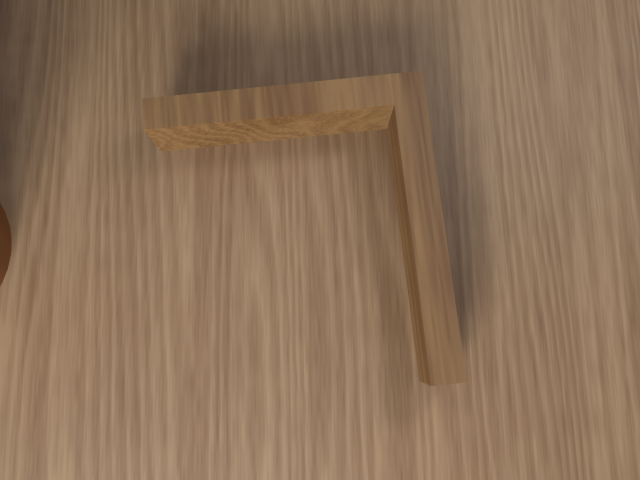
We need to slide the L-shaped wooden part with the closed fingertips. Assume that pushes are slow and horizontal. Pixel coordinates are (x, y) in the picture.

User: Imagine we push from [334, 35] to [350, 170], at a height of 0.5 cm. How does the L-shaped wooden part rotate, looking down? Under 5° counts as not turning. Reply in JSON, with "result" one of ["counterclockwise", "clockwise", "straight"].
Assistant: {"result": "straight"}
